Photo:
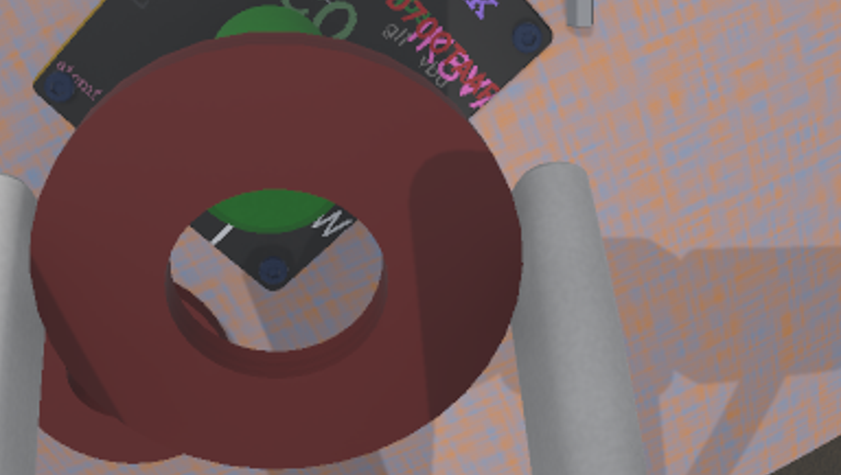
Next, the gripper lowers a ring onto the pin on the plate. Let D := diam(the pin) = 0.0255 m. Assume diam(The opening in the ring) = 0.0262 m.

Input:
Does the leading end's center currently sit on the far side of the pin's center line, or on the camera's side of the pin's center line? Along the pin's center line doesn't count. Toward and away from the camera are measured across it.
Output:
Far side
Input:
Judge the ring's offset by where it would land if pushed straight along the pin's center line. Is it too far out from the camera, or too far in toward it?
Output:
Too far out from the camera, 6 mm.
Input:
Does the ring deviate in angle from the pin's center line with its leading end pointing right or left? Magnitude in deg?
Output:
0°
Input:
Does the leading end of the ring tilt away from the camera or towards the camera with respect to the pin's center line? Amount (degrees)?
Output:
Towards, 2°
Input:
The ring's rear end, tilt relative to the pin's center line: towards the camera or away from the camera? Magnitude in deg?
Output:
Away, 2°
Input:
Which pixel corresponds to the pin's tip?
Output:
(268, 160)
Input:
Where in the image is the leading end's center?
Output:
(276, 265)
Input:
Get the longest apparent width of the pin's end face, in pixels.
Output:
150 px
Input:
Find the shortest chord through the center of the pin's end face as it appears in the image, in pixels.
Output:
139 px
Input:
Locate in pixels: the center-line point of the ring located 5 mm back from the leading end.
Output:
(276, 287)
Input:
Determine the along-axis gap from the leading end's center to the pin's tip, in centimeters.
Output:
2.1 cm
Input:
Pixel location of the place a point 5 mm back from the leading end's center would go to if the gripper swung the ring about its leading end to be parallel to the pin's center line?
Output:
(276, 286)
